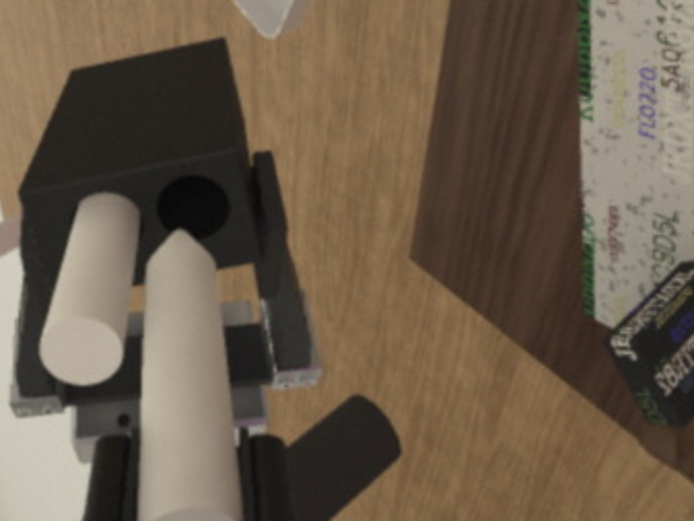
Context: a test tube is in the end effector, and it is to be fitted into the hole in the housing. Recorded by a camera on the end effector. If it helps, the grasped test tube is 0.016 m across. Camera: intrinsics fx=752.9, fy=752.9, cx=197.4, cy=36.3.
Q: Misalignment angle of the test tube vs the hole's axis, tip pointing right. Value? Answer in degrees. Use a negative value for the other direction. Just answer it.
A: -3

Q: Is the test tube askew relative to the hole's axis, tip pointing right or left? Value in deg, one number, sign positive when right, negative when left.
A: -3

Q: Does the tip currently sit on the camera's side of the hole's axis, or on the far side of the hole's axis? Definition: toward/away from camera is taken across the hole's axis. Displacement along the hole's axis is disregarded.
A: far side

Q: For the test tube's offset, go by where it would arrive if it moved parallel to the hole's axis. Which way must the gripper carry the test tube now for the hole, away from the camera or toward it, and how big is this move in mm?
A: Toward the camera, 6.3 mm.
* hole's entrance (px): (193, 207)
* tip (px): (179, 236)
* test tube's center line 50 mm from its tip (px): (185, 394)
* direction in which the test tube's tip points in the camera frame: [-0.04, -0.32, 0.95]
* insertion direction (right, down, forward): [0.00, -0.32, 0.95]
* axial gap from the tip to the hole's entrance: 3.0 mm
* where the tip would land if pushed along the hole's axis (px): (180, 229)
